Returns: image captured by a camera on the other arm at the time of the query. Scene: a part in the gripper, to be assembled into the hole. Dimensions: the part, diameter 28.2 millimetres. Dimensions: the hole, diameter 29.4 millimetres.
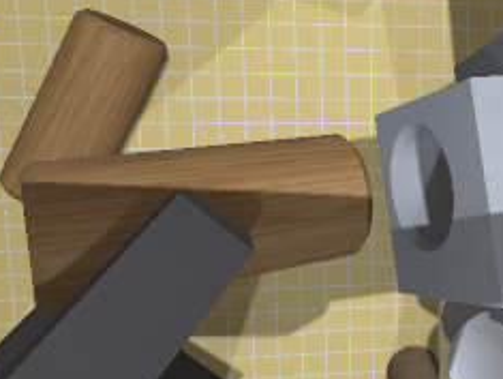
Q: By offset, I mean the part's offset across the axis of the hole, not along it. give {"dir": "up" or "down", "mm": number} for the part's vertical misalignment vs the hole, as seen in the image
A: {"dir": "up", "mm": 1}
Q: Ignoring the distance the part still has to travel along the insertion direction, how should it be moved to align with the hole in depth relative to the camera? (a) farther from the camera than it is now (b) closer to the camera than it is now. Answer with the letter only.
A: a
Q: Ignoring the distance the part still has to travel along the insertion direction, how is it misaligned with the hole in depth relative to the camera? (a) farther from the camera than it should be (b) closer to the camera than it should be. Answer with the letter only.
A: b
